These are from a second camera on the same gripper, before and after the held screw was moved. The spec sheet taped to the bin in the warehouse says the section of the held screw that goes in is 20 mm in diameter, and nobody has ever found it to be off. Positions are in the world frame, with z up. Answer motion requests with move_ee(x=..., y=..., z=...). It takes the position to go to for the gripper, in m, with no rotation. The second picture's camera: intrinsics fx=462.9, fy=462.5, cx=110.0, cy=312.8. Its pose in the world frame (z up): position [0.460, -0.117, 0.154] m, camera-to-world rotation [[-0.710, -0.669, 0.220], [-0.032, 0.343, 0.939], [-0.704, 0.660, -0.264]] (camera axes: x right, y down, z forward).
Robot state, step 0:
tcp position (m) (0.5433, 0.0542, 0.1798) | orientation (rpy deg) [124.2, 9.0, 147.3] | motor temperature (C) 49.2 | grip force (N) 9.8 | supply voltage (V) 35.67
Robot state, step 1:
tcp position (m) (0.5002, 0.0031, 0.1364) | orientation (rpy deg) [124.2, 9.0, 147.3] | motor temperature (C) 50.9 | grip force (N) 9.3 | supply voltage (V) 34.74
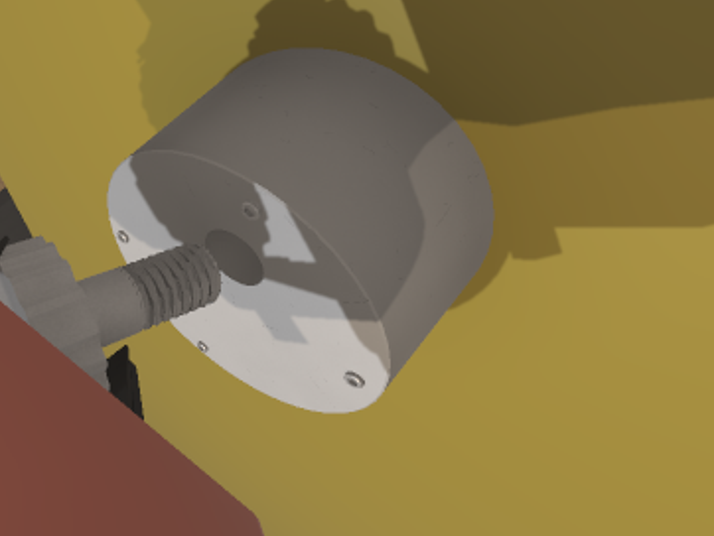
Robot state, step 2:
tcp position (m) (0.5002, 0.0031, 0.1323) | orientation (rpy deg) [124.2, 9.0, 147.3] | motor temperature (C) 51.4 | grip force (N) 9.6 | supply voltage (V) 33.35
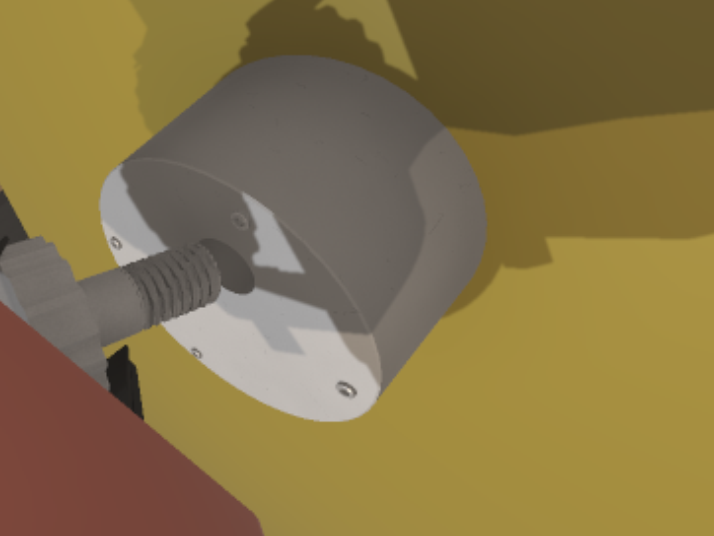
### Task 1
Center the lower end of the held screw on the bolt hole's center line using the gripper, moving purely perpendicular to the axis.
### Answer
move_ee(x=0.4961, y=0.0007, z=0.1323)
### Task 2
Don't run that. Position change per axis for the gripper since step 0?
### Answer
(-0.0431, -0.0511, -0.0475)
